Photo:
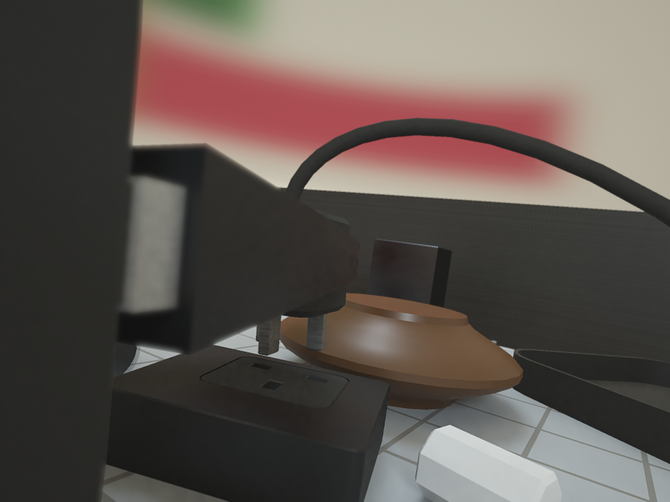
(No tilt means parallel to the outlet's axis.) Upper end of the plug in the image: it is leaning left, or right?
left
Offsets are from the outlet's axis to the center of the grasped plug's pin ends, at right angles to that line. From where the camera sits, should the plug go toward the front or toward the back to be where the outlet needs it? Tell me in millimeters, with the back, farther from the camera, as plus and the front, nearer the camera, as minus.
-11.3 mm
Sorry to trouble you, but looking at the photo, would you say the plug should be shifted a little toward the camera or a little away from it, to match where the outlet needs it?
toward
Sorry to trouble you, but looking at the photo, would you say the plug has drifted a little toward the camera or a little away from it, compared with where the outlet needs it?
away
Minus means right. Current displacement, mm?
2.0 mm
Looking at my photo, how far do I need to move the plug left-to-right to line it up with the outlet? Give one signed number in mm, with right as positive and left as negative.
+2.0 mm
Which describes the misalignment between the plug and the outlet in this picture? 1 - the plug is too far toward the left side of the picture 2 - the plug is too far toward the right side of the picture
1
